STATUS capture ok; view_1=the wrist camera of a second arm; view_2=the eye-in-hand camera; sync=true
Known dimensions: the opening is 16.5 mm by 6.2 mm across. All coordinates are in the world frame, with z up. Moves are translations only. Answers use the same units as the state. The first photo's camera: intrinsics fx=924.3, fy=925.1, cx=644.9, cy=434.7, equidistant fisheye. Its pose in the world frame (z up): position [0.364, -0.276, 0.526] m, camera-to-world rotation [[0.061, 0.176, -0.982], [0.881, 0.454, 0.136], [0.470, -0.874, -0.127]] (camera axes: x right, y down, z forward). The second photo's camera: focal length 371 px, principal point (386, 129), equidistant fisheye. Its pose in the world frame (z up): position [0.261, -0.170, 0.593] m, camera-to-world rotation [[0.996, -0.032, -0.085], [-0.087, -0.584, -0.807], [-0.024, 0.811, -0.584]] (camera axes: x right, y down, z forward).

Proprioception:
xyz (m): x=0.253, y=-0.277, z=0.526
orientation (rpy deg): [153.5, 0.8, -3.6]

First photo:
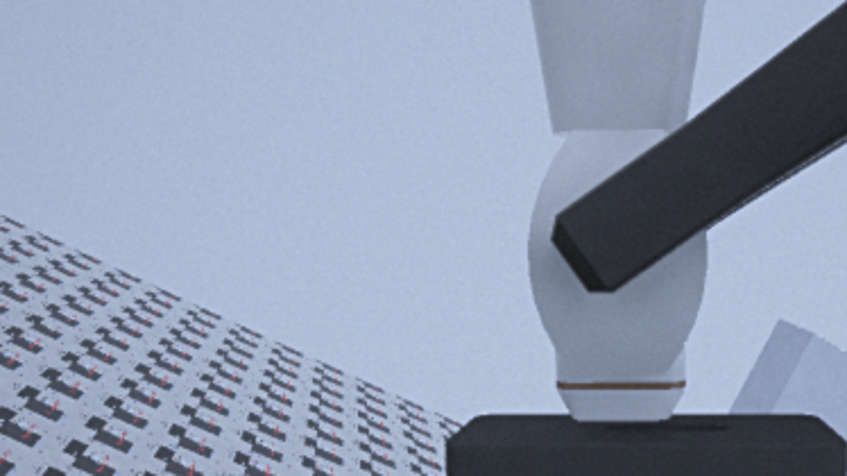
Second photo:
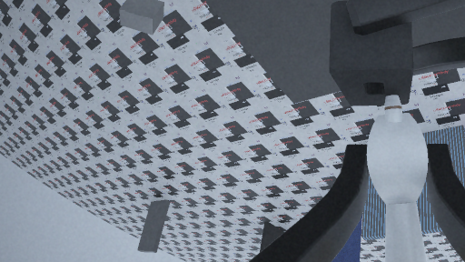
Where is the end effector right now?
x=0.253, y=-0.277, z=0.526
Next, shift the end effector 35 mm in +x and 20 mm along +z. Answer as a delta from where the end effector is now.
x=0.035, y=0.000, z=0.020
